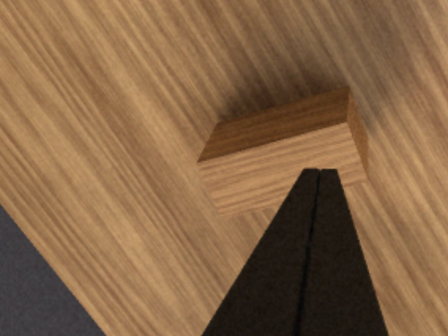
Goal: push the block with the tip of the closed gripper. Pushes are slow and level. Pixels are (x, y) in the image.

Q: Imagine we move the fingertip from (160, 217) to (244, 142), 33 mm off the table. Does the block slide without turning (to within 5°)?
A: No
